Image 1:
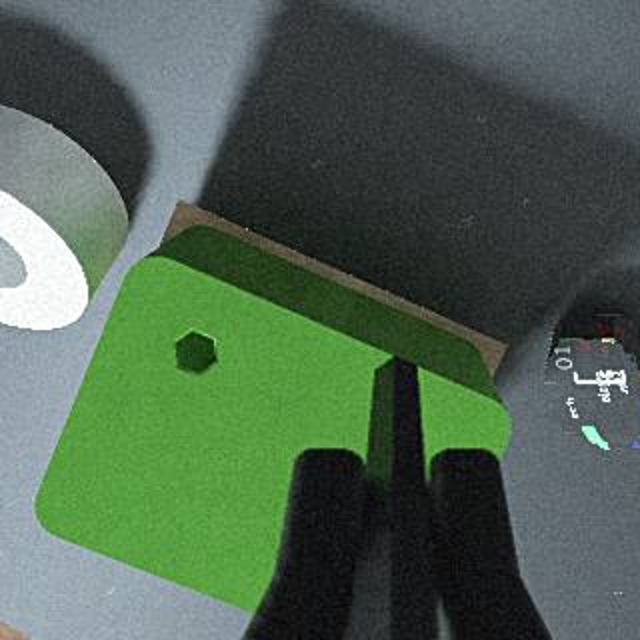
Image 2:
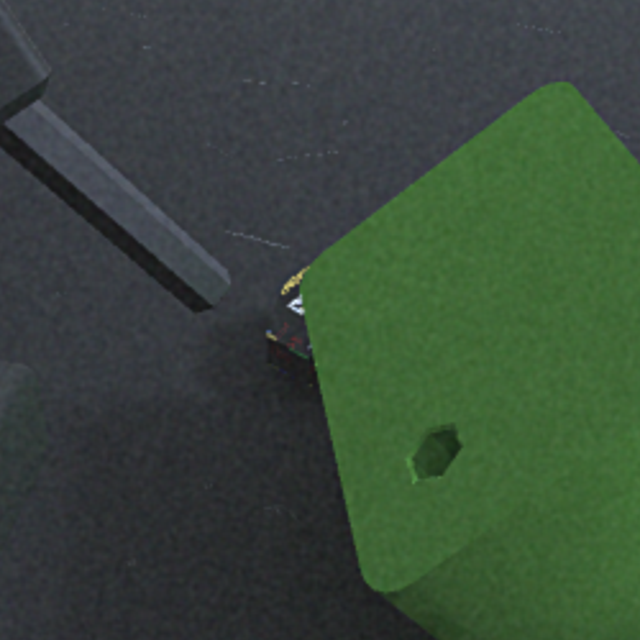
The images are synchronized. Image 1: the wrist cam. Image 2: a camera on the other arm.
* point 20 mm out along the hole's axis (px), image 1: [168, 392]
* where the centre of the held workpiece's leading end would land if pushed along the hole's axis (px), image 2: [304, 376]
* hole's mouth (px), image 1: [195, 352]
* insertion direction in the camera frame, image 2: [0.57, 0.65, 0.50]
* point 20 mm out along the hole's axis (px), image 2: [328, 353]
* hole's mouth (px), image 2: [433, 452]
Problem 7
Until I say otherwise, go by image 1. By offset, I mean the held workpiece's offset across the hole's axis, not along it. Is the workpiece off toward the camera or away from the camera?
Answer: toward the camera
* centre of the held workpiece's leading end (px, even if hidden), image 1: [397, 378]
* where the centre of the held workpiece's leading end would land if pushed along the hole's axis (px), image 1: [393, 342]
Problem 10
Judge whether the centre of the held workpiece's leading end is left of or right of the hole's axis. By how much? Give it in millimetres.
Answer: 30.4 mm right
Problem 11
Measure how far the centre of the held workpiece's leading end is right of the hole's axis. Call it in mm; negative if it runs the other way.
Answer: 30.4
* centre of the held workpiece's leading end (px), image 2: [213, 294]
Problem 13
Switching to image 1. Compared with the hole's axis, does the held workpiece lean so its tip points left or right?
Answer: right
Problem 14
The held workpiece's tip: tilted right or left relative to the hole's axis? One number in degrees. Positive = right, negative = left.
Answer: 2
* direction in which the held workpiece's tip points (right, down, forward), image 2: [0.56, 0.64, 0.53]
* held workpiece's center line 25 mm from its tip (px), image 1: [397, 442]
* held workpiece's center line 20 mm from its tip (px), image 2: [105, 199]
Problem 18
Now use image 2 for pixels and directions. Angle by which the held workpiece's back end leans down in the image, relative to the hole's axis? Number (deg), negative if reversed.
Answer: 1
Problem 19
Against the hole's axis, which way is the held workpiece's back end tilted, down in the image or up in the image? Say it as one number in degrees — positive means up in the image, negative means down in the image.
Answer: -1
